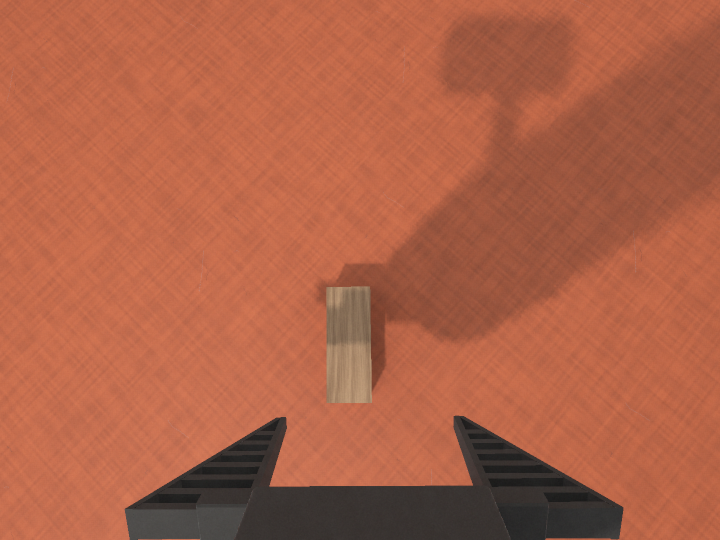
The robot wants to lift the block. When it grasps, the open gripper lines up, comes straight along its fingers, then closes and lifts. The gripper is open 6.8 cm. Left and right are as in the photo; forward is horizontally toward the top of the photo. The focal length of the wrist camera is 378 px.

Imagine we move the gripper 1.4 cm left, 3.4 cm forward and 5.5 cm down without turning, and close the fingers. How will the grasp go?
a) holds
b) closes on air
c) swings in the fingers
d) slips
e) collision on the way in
a

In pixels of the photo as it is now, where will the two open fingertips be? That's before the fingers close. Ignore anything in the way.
(284, 334) and (404, 333)

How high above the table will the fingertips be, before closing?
2.4 cm

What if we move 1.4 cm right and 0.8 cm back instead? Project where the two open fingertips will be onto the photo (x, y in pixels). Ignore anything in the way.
(319, 443) and (488, 442)

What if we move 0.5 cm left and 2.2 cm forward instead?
(276, 367) and (439, 366)
